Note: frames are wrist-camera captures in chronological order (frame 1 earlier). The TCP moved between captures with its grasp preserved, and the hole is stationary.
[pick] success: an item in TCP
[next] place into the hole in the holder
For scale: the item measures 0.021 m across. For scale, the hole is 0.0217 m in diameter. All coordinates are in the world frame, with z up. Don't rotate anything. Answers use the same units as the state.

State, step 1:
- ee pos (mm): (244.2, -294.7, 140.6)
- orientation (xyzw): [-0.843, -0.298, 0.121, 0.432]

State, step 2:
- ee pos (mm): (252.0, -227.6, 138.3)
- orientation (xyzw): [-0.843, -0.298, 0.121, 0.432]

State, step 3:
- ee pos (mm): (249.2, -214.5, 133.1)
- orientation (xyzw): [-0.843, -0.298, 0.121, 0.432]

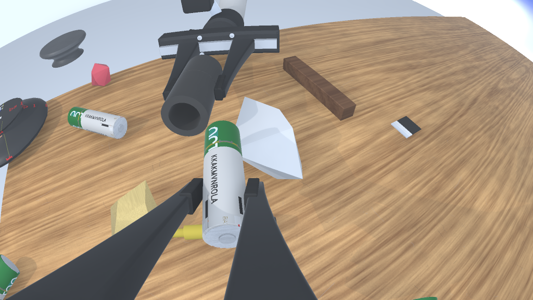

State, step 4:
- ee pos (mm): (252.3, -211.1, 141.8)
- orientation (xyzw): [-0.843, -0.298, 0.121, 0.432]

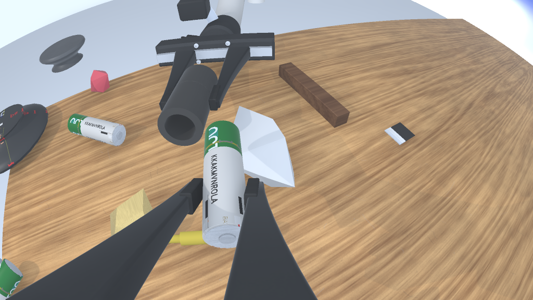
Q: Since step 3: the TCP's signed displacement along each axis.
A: (3.1, 3.4, 8.7)
